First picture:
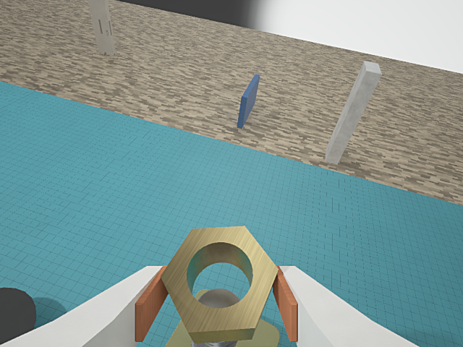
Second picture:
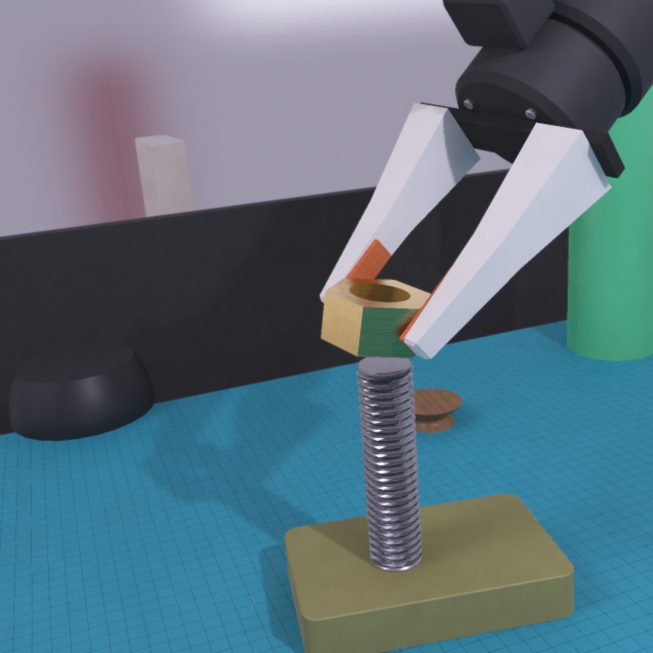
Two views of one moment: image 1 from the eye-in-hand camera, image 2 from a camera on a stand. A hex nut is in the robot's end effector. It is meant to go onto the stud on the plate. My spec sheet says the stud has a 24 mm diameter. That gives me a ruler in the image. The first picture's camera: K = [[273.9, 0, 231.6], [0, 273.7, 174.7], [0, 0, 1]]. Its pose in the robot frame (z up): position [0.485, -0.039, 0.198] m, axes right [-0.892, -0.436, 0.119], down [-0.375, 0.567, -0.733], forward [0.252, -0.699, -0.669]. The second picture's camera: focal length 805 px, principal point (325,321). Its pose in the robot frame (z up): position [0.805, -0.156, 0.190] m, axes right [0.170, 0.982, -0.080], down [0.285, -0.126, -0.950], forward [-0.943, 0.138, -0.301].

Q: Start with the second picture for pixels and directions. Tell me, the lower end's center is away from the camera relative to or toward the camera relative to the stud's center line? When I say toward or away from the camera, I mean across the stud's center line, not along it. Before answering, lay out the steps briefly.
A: The second picture: lower end at (374,340), stud at (384,363)
The first picture: lower end at (221,290), stud at (219,312)
Let g be the gap along the axis, d the offset away from the second picture's camera, and s the offset to the right in the second picture
s ≈ -3.6 mm
In the second picture it looks 9.6 mm out along the axis: 0.93 g + 0.35 d = 9.6
In the first picture it looks -1.4 mm across the axis (right is positive): 0.89 d - 0.45 s = -1.4
Solving: g = 11.6 mm, d = -3.4 mm
So: toward

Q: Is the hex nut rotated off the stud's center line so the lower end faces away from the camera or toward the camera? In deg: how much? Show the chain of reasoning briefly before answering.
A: Lower end at (374,340)
20 mm back along its center line: (379,293)
If it were straight, that would be at (371,293)
The difference has a component of 0.2 px toward the camera
At about 0.68 px/mm, that's 0.2 / 0.68 = 0.3 mm
Its rear end leans asin(0.3 / 20) = 1° that way, so its lower end points away from the camera
So: 1 degree away

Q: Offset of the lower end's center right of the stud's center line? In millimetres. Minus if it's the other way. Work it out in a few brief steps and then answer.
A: Lower end at (374,340), stud at (384,363)
Gap along the axis ≈ 11.5 mm
Pushed straight on, it lands at (375,366)
Its miss has a component of 8.6 px left
Scale that way ≈ 2.41 px/mm
Offset = 8.6 / 2.41 = 3.6 mm
So: -3.6

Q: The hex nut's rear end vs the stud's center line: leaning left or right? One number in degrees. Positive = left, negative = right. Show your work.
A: Lower end at (374,340)
20 mm back along its center line: (379,293)
If it were straight, that would be at (371,293)
The difference has a component of 8.6 px right
At about 2.5 px/mm, that's 8.6 / 2.5 = 3.4 mm
Its rear end leans asin(3.4 / 20) = 10° that way, so its lower end points left
So: -10
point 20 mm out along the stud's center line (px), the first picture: (224,292)
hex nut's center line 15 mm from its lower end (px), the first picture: (220,277)
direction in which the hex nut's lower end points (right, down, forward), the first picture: [0.00, 0.65, 0.76]
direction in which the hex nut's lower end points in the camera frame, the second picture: [-0.09, 0.94, 0.32]
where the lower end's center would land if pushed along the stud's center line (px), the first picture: (219,301)
